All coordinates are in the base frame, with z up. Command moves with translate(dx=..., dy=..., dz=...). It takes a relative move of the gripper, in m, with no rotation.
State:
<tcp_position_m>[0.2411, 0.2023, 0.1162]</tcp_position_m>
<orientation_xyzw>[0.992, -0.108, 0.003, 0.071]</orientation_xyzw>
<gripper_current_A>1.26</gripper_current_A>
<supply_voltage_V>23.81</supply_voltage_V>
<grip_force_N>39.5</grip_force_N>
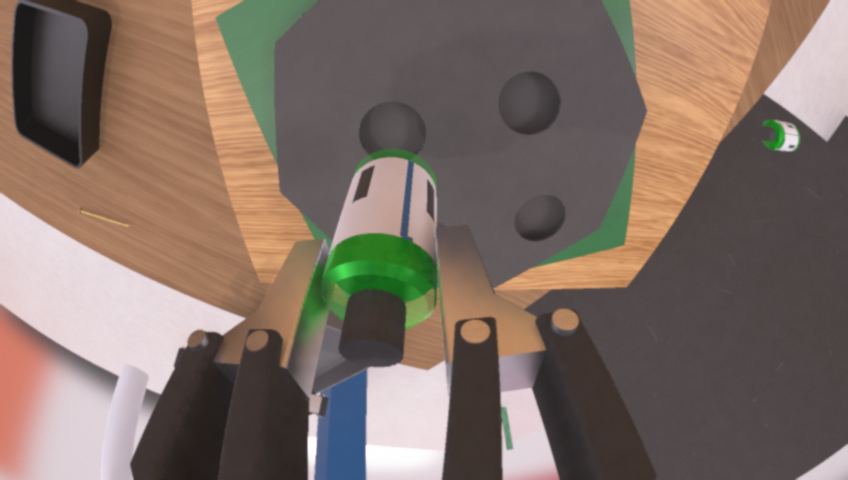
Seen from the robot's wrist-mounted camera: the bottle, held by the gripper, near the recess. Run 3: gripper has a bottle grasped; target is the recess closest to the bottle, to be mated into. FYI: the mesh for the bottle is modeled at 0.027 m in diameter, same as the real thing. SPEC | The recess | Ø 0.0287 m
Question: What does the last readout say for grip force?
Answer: 39.5 N

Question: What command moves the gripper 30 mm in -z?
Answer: translate(dx=0.0000, dy=0.0000, dz=-0.0300)
